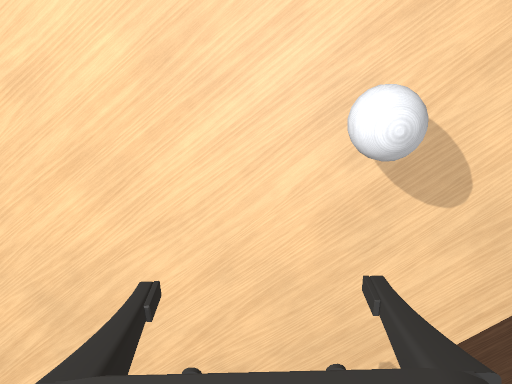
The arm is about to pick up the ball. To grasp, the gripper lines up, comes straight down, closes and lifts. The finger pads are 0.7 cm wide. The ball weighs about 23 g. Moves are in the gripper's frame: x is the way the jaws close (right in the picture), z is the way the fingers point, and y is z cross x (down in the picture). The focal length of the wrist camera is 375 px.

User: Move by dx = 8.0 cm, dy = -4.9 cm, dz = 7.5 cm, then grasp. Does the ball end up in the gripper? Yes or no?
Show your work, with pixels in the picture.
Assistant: Open fingertips: (330, 122) and (480, 117)
Their height above the table: 2.5 cm
Way in: clear.
The fingers overlap it by 1.7 cm from their tips.
Width at the pads: 4.0 cm
Once gripped, the pads press on it about 10° from head-on.
Weight: about 23 g
Center of mass: (386, 123), 0.2 cm horizontally from the middle of where it's gripped
The pads can hold that.
Answer: Yes
